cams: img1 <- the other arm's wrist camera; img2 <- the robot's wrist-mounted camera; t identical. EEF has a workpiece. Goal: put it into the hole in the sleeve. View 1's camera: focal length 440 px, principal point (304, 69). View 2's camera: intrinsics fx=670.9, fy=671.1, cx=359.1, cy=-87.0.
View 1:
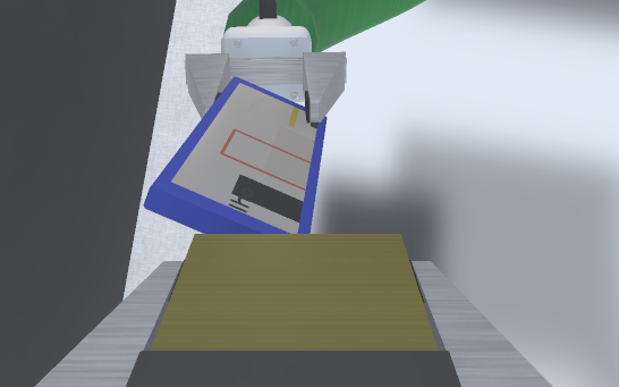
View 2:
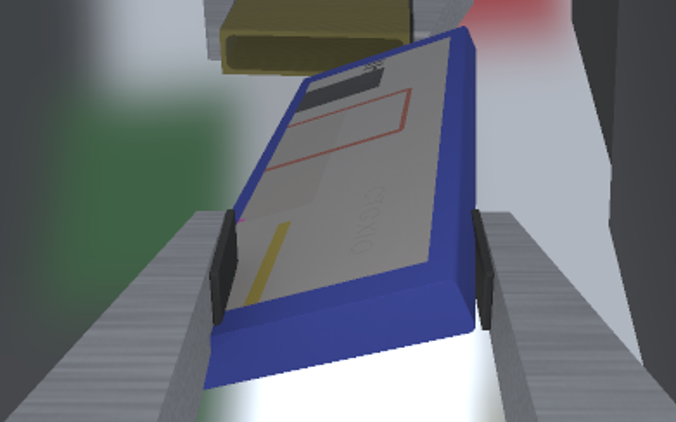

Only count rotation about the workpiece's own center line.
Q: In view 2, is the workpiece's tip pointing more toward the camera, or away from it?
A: Away

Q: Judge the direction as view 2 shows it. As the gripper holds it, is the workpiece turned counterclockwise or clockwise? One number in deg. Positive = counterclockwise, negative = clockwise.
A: 23
